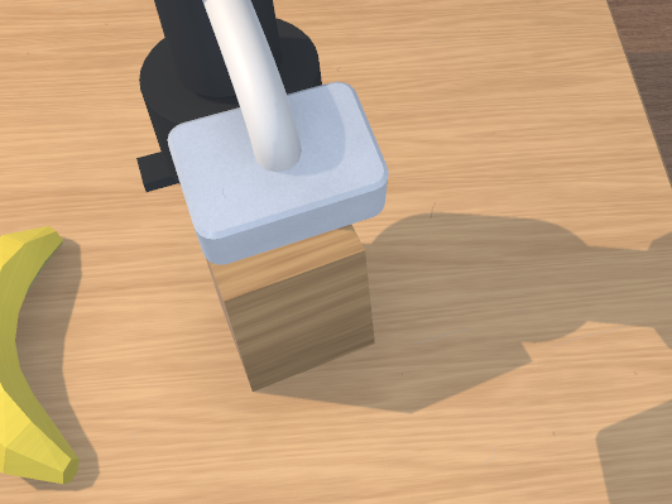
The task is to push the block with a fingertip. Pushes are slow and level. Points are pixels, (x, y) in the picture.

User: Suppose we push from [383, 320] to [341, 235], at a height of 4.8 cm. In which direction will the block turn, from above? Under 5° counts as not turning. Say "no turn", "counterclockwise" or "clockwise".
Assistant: counterclockwise
